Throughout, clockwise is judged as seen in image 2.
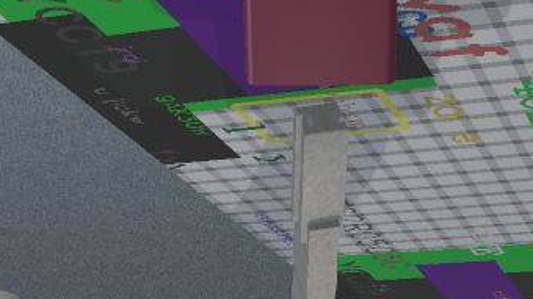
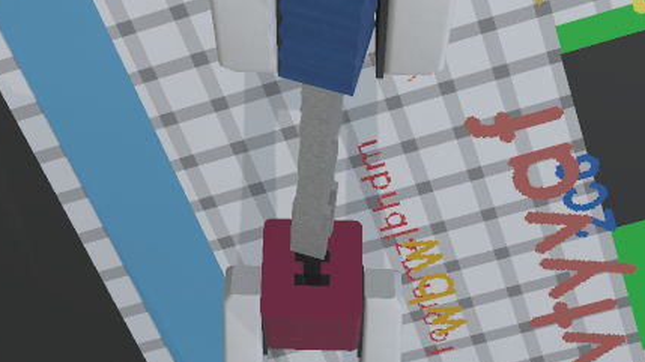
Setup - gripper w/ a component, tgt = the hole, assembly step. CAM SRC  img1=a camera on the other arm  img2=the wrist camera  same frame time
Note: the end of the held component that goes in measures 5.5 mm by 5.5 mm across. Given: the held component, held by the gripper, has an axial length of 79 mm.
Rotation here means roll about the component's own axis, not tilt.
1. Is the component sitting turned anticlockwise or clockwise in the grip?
Clockwise
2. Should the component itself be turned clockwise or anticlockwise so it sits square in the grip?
Anticlockwise
